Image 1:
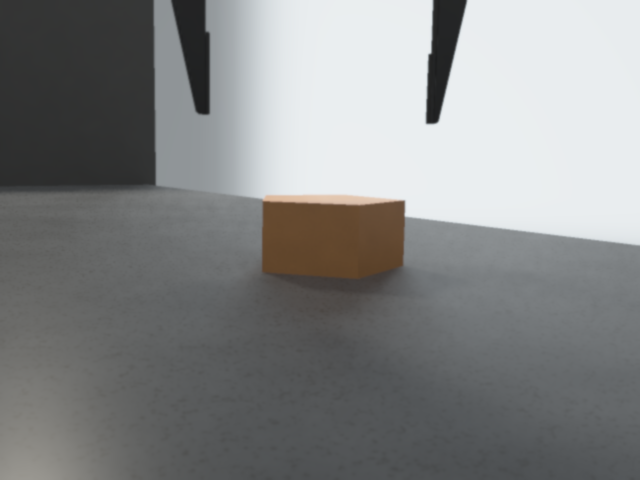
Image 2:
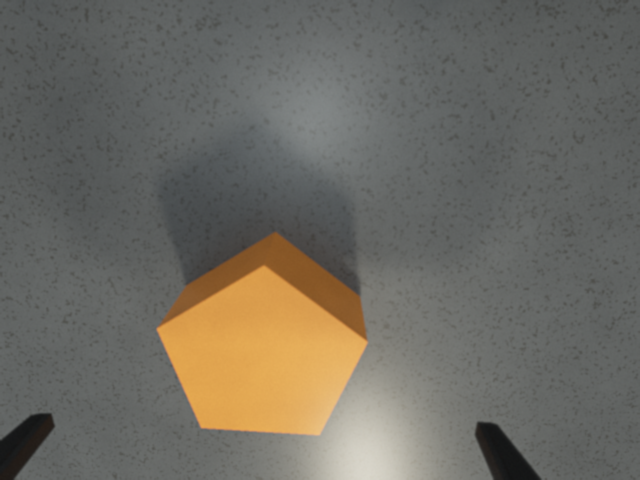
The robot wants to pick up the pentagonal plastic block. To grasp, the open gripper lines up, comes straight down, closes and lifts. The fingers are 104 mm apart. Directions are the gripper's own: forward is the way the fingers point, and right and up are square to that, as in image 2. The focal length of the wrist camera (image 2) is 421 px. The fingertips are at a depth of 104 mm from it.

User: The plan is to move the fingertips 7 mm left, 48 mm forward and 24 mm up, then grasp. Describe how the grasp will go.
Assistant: It slips out as the fingers close.
